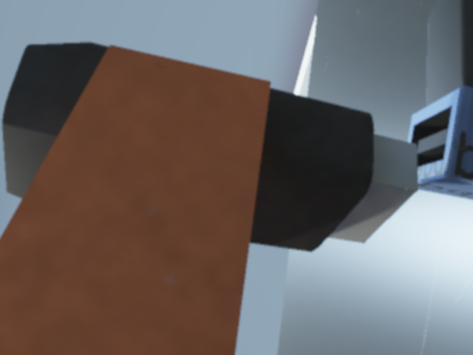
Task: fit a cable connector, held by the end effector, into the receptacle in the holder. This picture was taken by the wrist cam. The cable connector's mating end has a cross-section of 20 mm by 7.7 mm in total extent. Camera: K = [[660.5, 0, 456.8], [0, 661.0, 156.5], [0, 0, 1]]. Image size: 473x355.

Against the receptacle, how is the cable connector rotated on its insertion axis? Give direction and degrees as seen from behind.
Anticlockwise 24.0°

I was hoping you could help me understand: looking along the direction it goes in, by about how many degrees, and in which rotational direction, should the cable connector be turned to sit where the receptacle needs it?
24.0° clockwise

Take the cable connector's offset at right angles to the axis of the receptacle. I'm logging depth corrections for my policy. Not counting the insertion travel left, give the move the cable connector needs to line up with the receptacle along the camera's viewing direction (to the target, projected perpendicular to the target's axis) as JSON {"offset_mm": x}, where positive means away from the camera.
{"offset_mm": 2.3}

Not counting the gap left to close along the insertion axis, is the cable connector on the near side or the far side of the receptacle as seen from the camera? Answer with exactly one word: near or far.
near

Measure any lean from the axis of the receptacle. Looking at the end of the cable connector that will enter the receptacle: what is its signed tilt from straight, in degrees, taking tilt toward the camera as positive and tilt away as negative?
-7.5°

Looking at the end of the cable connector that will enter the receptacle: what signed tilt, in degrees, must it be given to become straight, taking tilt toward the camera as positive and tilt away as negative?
7.5°

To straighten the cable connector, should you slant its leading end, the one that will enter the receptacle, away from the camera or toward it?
toward

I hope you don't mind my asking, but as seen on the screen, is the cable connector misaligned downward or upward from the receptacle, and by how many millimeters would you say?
Downward, 9.7 mm
